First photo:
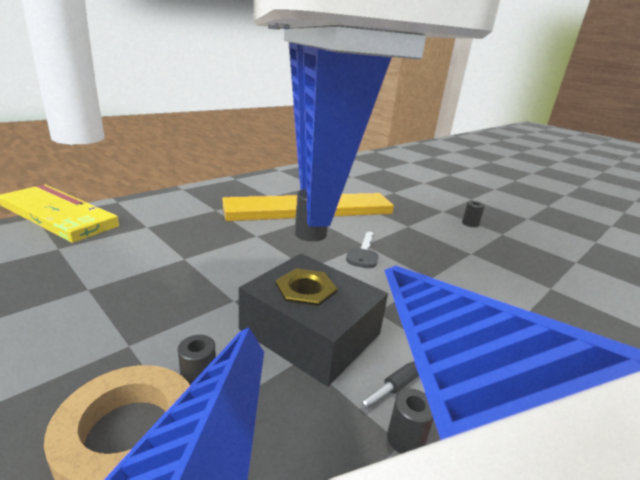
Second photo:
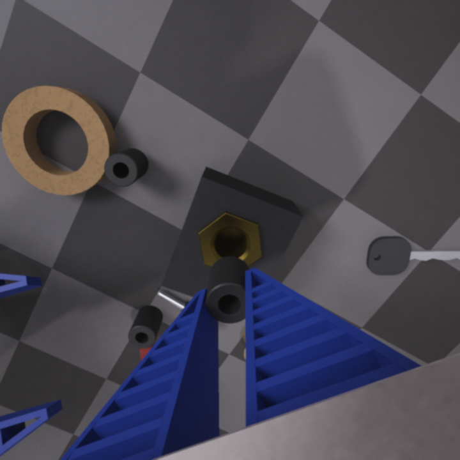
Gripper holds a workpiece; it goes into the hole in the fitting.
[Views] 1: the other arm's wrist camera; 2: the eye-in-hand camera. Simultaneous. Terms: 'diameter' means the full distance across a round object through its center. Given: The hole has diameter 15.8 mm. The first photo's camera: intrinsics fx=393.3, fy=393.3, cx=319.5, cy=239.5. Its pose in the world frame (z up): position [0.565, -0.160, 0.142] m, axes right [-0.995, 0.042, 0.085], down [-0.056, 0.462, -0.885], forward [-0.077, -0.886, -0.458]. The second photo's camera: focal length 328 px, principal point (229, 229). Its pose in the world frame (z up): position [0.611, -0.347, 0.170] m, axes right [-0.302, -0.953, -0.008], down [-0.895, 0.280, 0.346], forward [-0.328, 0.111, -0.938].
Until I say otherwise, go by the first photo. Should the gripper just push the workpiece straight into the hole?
Yes. It's lined up and straight, so slide it straight in.
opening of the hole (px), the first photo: (306, 283)
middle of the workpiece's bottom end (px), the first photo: (310, 234)
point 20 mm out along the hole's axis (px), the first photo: (309, 249)
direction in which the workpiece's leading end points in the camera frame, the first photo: [-0.09, 0.88, 0.46]
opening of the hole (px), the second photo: (230, 245)
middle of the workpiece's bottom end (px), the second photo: (230, 274)
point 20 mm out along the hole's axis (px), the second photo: (230, 264)
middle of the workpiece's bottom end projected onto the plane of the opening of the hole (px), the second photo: (230, 245)
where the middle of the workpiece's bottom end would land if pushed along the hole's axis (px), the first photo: (306, 283)
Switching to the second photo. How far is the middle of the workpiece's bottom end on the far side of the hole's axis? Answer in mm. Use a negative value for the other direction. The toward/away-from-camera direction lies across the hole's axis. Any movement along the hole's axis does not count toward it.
0.0
